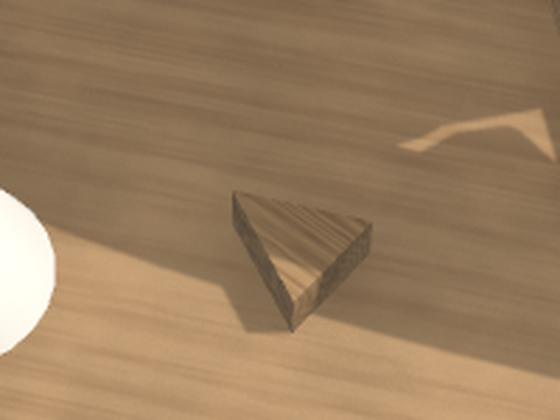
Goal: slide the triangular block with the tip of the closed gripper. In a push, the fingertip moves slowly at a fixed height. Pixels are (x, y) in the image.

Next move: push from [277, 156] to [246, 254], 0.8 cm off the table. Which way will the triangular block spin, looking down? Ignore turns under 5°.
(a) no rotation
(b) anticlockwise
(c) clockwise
b

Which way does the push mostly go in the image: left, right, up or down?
down
